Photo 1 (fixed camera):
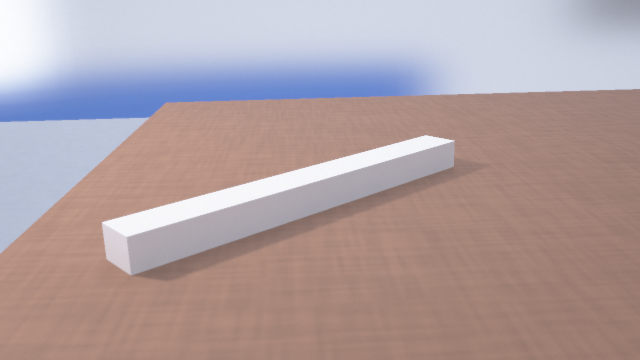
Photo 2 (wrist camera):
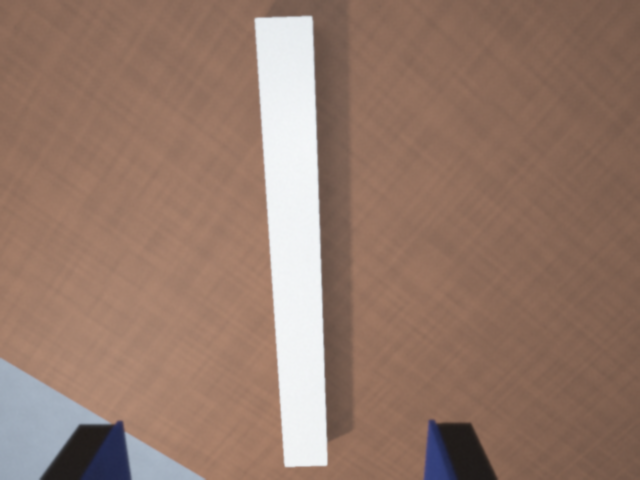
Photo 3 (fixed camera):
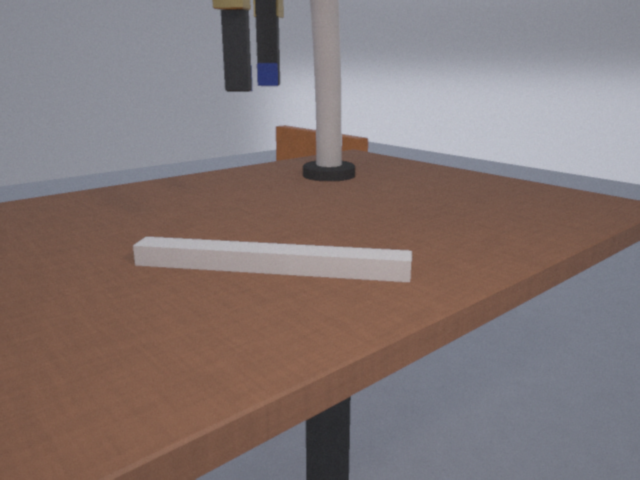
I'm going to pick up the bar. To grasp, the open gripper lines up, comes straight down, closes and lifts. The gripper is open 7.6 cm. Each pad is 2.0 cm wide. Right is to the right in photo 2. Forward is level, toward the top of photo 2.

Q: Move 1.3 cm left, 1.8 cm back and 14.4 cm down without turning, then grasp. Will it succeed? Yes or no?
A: No

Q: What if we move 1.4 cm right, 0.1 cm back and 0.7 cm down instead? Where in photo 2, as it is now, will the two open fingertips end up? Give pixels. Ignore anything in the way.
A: (189, 438) and (469, 437)

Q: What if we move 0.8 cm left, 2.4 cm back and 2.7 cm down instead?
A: (143, 453) and (376, 452)

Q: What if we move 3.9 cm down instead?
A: (173, 367) and (399, 367)

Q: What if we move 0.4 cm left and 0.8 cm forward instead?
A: (107, 427) and (410, 426)

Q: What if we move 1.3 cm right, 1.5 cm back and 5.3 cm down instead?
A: (222, 383) and (425, 382)

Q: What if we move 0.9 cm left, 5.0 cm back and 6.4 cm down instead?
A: (181, 438) and (362, 437)
